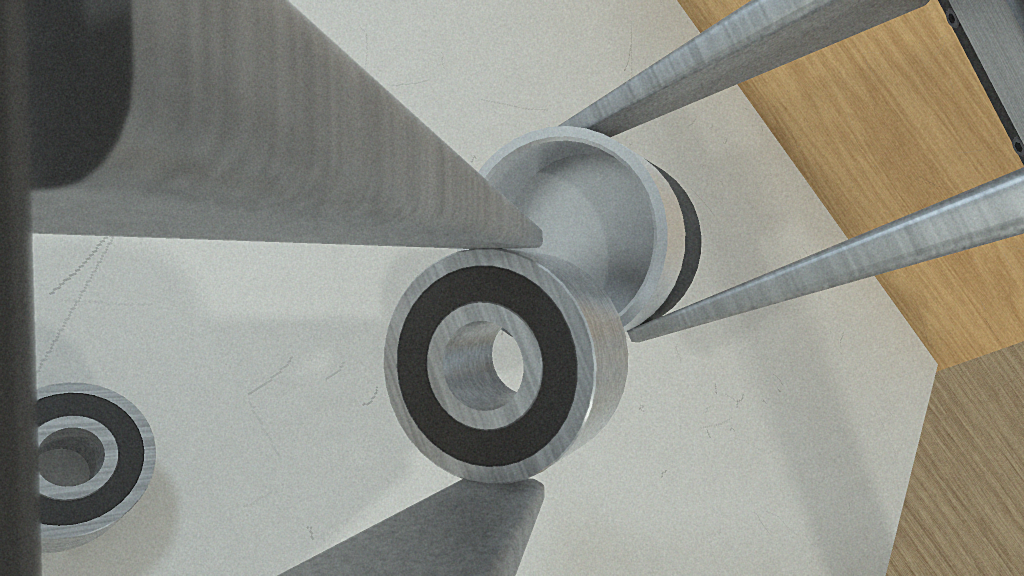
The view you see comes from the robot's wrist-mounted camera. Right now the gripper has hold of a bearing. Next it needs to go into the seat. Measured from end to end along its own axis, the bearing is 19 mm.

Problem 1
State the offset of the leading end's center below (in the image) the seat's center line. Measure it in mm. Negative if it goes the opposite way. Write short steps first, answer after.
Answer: Leading end at [527, 355], seat at [555, 238]
Gap along the axis ≈ 11.0 mm
Pushed straight in, it lands at [547, 349]
Its miss has a component of 109.0 px toward the bottom of the picture
Scale that way ≈ 5.0 px/mm
Offset = 109.0 / 5.0 = 21.8 mm
=> 21.8
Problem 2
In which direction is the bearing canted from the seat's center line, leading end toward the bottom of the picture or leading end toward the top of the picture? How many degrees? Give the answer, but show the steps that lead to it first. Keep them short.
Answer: Leading end at [527, 355]
10 mm back along its center line: [505, 360]
If it were straight, that would be at [506, 362]
The difference has a component of 1.8 px toward the top of the picture
At about 5.74 px/mm, that's 1.8 / 5.74 = 0.3 mm
Its back end leans asin(0.3 / 10) = 2° that way, so its leading end points toward the bottom of the picture
=> 2 deg down
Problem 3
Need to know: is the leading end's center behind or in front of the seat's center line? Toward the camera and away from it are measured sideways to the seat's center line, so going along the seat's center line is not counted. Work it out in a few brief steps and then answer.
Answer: Leading end at [527, 355], seat at [555, 238]
Gap along the axis ≈ 11.0 mm
Pushed straight in, it lands at [547, 349]
Its miss has a component of 21.3 px away from the viewer
Scale that way ≈ 4.71 px/mm
Offset = 21.3 / 4.71 = 4.5 mm
=> Behind
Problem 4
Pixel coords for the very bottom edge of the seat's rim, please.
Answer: [567, 335]
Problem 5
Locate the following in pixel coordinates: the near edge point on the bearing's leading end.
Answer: [627, 347]
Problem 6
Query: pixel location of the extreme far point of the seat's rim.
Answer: [469, 251]
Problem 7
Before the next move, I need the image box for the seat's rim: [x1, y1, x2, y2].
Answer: [468, 140, 653, 335]
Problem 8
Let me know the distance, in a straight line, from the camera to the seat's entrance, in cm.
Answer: 14.3 cm
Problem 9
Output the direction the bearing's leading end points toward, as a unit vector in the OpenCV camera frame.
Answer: [0.41, 0.00, 0.91]
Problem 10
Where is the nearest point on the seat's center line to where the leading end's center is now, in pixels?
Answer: [536, 236]
